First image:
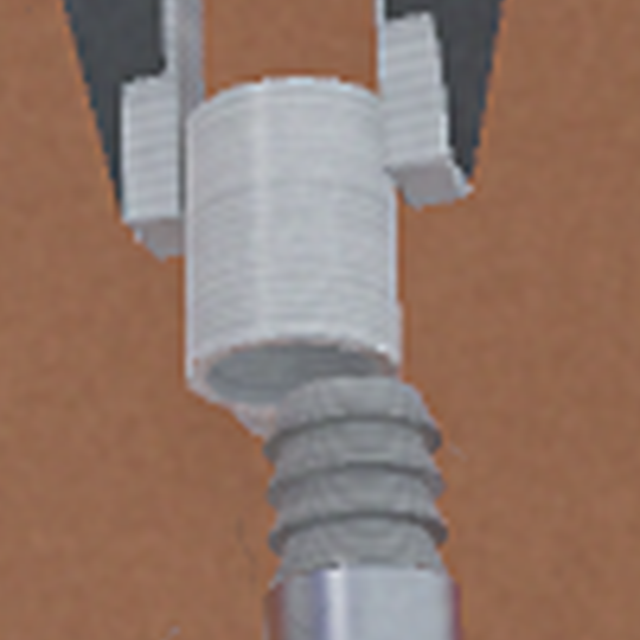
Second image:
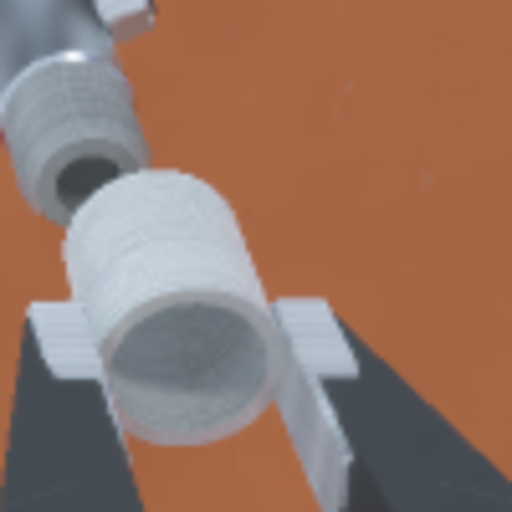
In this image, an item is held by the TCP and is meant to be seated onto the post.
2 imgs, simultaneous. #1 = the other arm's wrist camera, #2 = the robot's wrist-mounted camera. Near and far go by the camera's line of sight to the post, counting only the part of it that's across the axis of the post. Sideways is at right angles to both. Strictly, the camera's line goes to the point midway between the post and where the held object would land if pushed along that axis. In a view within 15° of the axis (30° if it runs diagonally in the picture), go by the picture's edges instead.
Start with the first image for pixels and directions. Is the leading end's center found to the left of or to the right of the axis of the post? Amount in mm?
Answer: left, 5 mm
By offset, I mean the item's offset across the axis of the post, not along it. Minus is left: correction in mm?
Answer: 5 mm
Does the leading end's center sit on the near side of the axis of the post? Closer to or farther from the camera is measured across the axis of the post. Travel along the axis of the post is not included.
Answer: no
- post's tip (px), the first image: (349, 402)
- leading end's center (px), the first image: (292, 377)
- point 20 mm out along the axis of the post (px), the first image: (338, 197)
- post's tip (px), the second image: (89, 185)
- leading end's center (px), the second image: (150, 245)
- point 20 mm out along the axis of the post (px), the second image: (119, 275)
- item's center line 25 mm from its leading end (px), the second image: (188, 367)
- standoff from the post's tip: 5 mm
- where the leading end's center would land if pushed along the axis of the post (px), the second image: (141, 221)
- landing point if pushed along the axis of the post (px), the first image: (295, 431)
